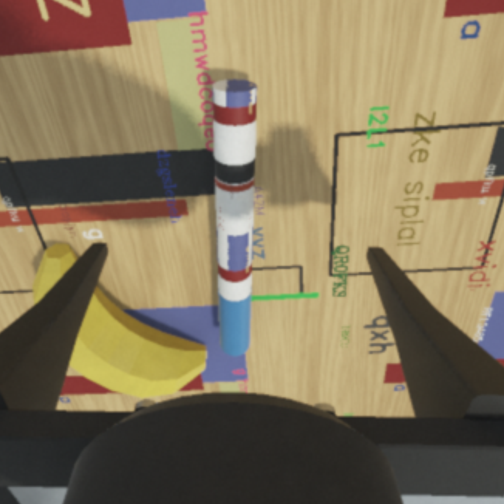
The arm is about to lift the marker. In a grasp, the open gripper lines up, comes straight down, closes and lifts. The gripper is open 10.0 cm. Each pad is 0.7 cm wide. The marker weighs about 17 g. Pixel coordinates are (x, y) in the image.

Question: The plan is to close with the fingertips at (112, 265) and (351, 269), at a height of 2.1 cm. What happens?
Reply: The fingers miss it, and close on air.
